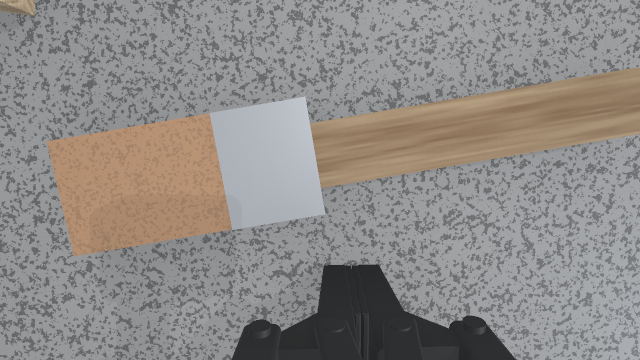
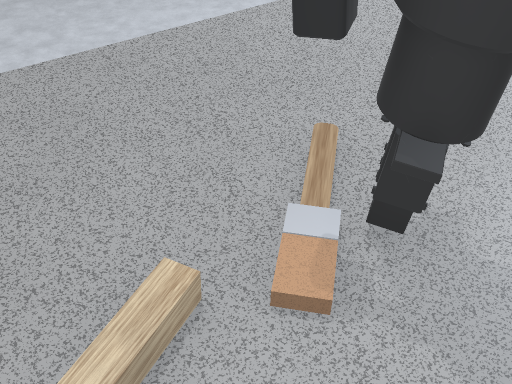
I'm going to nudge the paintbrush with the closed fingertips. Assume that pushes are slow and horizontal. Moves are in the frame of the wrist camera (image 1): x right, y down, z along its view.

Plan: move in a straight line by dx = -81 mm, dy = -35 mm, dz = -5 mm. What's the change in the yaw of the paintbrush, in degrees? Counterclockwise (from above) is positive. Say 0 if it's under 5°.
-16
